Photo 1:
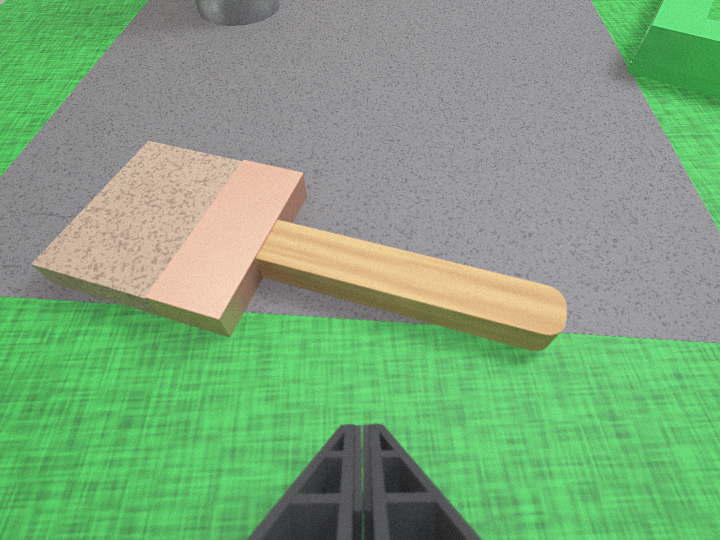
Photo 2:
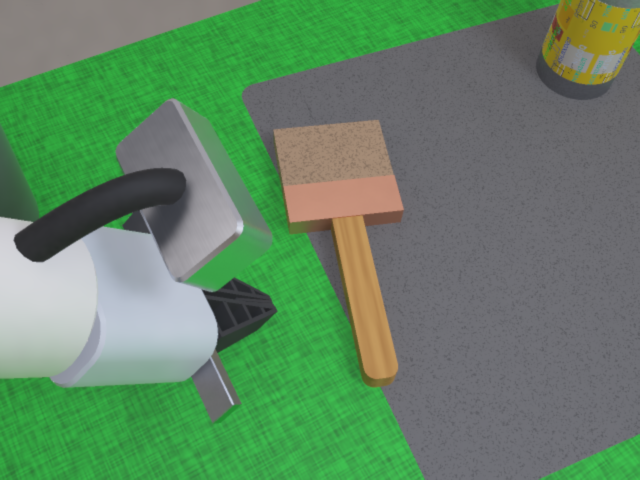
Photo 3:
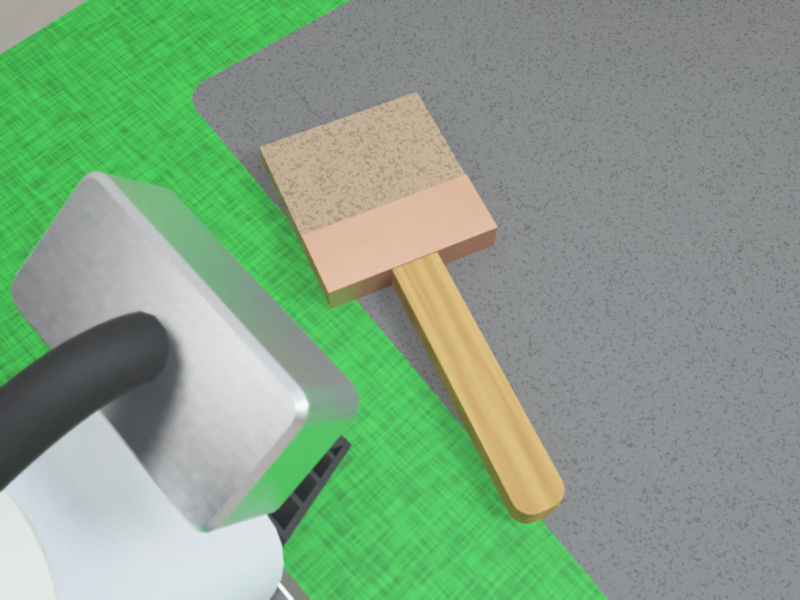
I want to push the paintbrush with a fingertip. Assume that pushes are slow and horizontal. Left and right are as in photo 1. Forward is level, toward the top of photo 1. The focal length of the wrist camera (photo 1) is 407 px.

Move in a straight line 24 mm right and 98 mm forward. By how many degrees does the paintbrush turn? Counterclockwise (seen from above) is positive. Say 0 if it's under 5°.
35
